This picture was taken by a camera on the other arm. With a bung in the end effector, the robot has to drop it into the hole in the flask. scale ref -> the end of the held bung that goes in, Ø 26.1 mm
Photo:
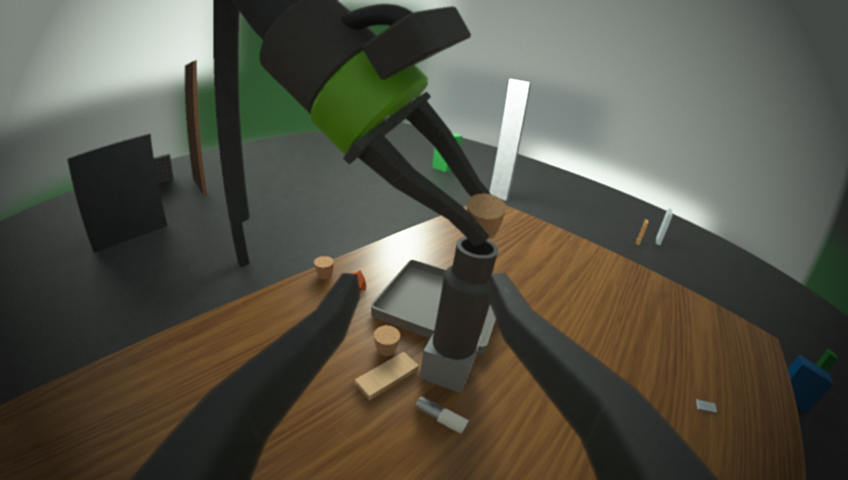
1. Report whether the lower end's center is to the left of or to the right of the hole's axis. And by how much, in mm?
Right, 1.4 mm
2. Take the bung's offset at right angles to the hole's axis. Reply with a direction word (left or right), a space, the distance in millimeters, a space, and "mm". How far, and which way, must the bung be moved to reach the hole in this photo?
left 1.4 mm
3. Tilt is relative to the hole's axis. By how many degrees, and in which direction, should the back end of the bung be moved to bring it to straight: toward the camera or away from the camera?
18°, away from the camera
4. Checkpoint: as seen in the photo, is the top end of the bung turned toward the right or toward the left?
left
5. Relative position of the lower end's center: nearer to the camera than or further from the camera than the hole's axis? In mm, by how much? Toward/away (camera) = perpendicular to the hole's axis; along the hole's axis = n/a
Nearer, 1.1 mm
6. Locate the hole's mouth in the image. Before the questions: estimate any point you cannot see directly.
(477, 246)
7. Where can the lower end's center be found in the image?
(483, 229)
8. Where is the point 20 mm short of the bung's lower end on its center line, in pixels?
(486, 208)
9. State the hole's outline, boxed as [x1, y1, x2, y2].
[460, 238, 494, 255]
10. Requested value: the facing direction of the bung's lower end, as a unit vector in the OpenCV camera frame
[0.02, 0.70, 0.72]
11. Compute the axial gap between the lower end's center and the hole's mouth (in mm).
15.9 mm
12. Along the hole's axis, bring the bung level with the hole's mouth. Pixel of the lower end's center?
(479, 247)
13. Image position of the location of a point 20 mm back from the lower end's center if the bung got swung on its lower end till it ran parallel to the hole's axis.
(488, 204)
